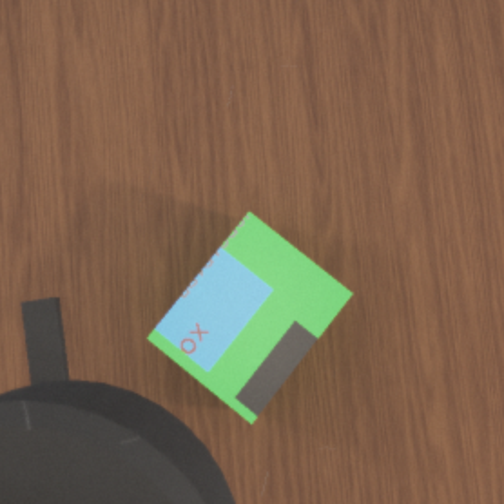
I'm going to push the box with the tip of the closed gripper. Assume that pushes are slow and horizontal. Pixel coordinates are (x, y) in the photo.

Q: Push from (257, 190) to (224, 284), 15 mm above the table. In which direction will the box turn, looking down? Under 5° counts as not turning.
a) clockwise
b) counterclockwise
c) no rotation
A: b
